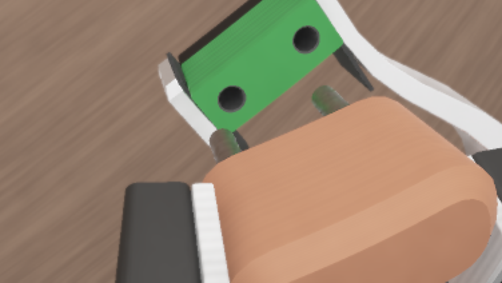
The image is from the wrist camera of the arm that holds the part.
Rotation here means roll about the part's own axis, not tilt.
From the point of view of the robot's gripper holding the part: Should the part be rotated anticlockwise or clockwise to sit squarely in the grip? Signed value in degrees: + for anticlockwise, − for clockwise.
-22
